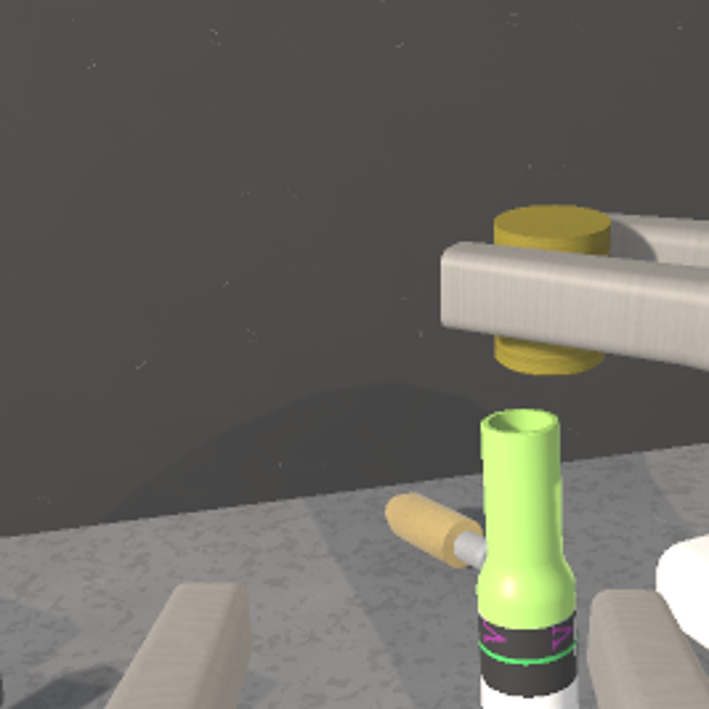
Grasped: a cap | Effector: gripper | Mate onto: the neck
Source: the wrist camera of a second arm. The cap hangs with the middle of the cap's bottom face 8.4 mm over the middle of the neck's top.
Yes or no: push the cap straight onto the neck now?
No. Tilt the cap's top 2° left and 7° away from the camera, pivoting on its lower end. Shift the cap 4 mm left and 1 mm towards the camera. Then slide it straight on.
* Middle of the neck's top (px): (520, 421)
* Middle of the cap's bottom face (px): (549, 355)
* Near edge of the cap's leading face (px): (550, 377)
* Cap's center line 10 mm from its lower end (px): (551, 281)
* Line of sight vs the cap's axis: 67°
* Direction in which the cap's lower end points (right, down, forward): [0.02, 0.88, 0.47]
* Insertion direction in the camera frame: [0.06, 0.93, 0.37]
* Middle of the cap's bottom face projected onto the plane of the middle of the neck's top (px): (551, 416)
